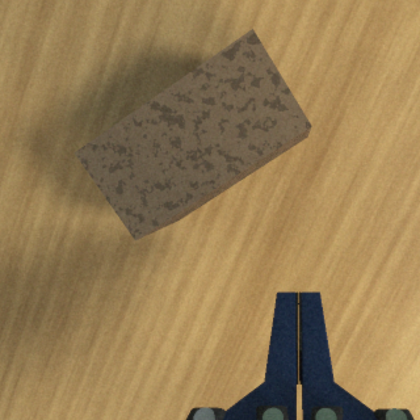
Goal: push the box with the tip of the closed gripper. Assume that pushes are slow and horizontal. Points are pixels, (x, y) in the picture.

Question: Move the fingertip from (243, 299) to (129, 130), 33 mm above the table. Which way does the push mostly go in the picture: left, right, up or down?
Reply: up

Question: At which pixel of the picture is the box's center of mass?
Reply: (208, 143)

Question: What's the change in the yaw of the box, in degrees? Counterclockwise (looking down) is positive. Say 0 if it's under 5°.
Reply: -53
